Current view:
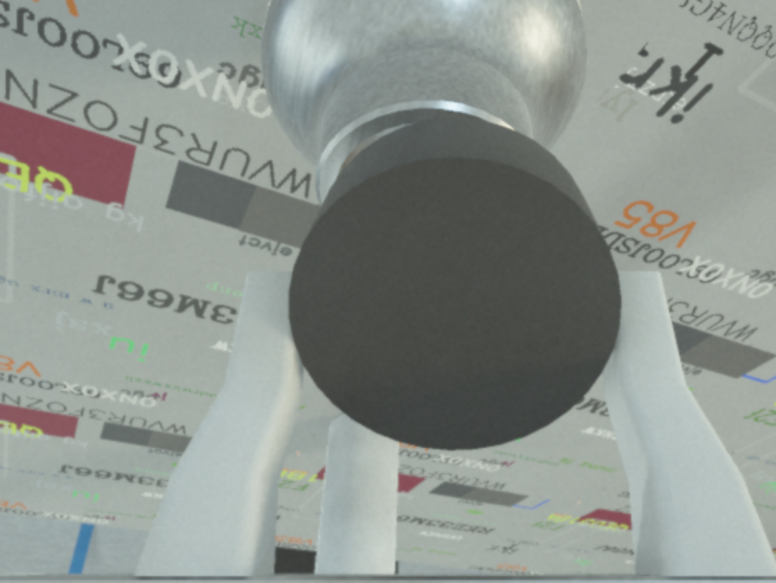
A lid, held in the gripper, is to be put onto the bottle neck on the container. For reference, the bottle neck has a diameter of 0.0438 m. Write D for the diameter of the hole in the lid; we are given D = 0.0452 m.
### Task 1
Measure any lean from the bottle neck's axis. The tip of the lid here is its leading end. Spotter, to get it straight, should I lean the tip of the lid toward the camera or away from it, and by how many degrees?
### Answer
Toward the camera, 27°

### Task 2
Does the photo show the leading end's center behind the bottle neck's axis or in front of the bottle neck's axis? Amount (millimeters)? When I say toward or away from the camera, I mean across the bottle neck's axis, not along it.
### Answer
1.5 mm in front

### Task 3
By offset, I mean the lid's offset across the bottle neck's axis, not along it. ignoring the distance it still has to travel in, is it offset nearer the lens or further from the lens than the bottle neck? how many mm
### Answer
nearer the lens, 1.5 mm

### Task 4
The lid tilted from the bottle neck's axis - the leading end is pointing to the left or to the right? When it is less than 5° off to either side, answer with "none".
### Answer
none

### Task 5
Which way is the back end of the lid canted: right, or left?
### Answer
It's canted left.

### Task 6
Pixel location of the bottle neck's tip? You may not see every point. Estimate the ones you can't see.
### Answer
[427, 195]

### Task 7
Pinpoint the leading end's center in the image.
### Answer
[453, 258]

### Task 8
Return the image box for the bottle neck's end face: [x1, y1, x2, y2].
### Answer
[319, 108, 534, 262]

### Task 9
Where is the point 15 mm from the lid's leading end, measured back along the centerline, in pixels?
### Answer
[453, 296]

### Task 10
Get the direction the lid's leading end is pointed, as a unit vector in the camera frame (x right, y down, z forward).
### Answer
[0.03, -0.49, 0.87]

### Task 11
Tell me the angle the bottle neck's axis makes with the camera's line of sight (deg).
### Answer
45

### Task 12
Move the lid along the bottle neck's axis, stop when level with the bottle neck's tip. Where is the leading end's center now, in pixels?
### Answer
[450, 188]
